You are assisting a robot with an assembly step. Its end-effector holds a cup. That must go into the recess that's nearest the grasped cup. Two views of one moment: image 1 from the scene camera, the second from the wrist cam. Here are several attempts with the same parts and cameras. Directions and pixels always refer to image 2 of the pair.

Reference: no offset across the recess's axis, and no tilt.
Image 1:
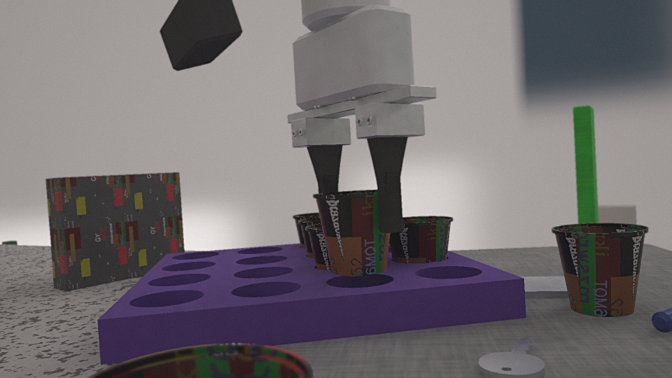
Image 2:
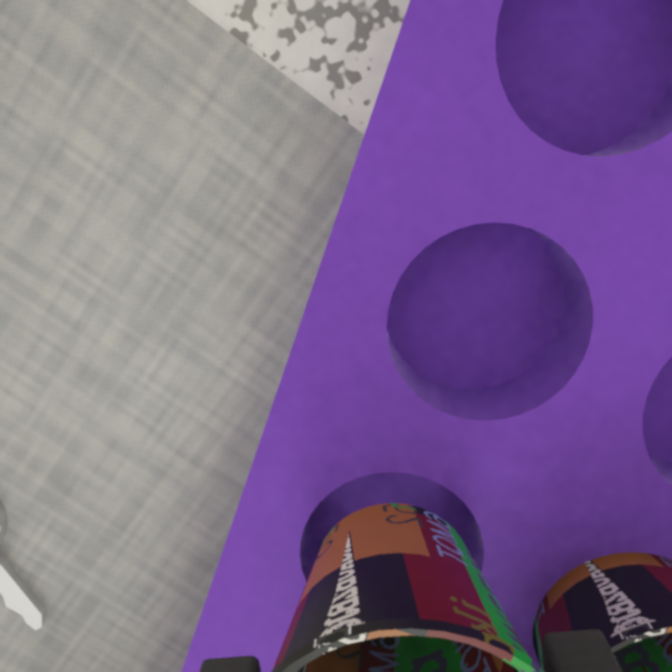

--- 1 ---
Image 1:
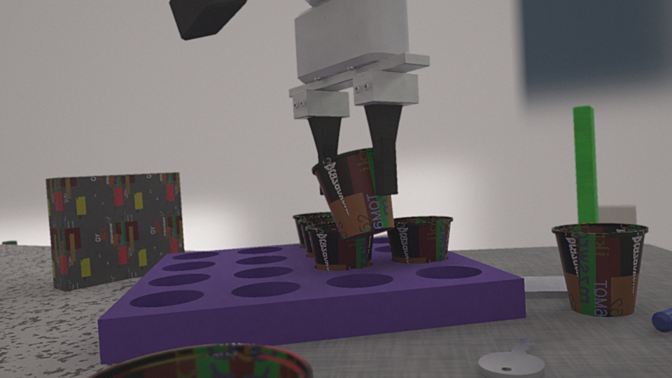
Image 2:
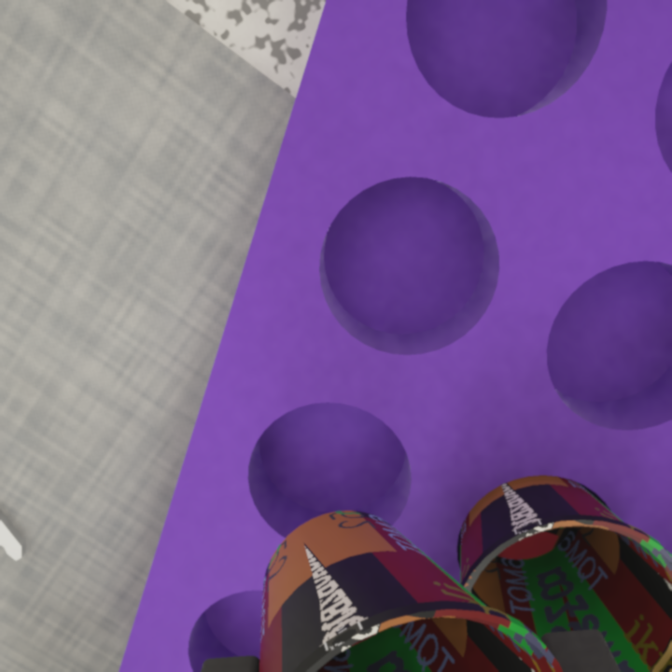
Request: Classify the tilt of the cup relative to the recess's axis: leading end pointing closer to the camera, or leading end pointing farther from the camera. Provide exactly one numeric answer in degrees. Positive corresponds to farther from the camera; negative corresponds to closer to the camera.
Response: +4.2
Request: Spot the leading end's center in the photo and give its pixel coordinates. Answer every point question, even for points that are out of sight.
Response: x=339, y=581
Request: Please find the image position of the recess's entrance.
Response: x=329, y=479
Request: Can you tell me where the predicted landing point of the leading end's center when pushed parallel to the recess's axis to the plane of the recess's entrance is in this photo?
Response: x=342, y=515
